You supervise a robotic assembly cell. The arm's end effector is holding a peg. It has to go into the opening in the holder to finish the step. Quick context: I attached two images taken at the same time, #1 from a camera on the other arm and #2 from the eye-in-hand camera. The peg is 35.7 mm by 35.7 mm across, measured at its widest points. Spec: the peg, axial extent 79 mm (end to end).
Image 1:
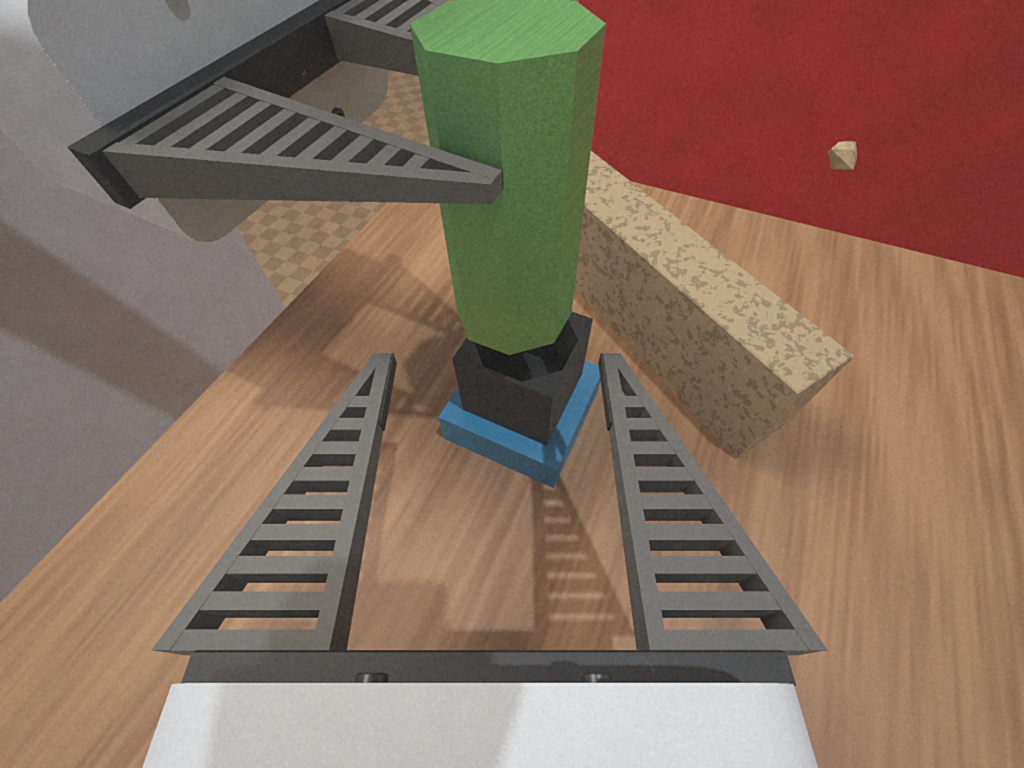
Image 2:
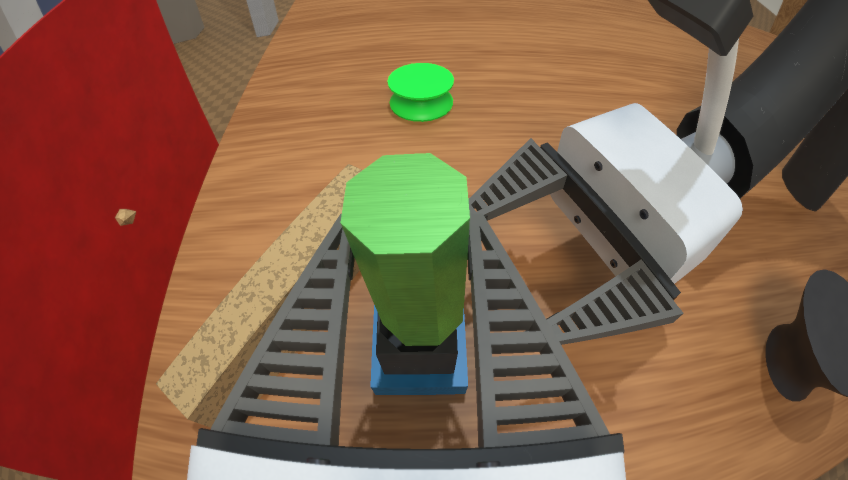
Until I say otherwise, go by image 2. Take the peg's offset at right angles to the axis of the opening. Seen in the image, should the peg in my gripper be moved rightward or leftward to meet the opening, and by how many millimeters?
Leftward, 3.0 mm
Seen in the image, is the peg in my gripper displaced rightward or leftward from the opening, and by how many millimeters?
Rightward, 3.0 mm
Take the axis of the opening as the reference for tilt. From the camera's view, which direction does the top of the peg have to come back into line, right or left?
Right
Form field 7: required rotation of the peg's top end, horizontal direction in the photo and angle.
Right, 2°
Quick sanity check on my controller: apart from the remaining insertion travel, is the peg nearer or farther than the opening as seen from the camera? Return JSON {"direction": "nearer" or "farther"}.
{"direction": "nearer"}
